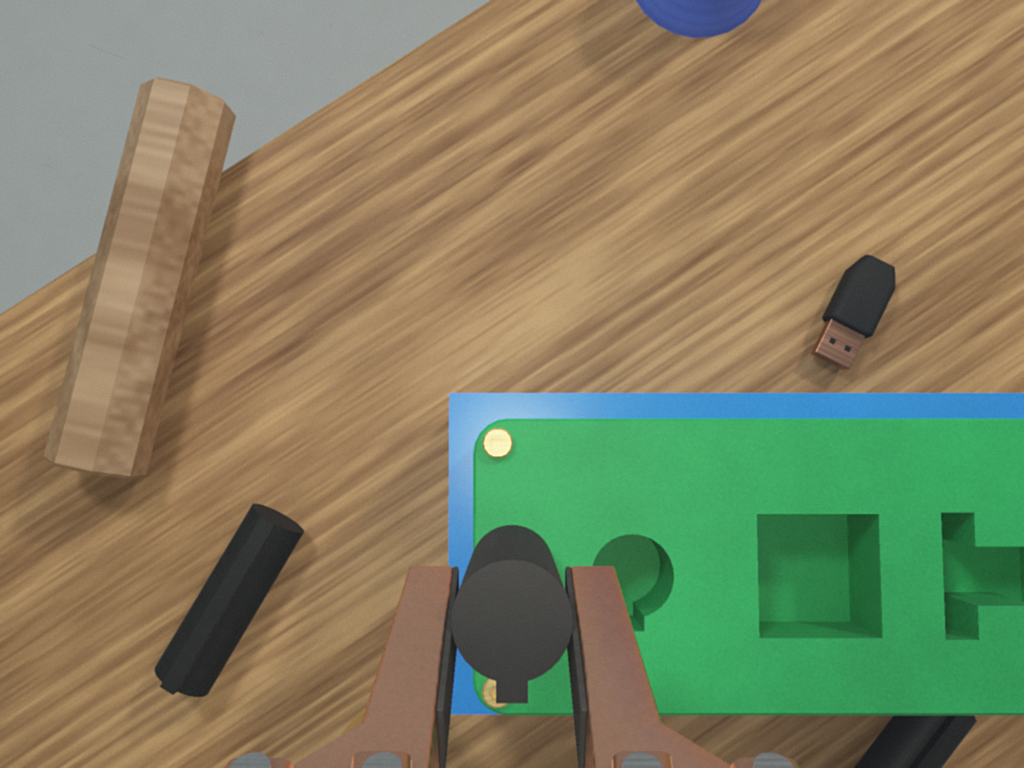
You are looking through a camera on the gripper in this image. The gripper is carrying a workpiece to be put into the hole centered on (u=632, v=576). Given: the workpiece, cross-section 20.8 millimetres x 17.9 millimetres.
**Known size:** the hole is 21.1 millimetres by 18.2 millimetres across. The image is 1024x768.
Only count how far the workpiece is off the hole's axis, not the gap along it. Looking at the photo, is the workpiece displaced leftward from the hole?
Yes
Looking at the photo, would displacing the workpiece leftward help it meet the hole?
No
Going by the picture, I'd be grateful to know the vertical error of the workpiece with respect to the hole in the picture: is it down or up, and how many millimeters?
Up, 3 mm
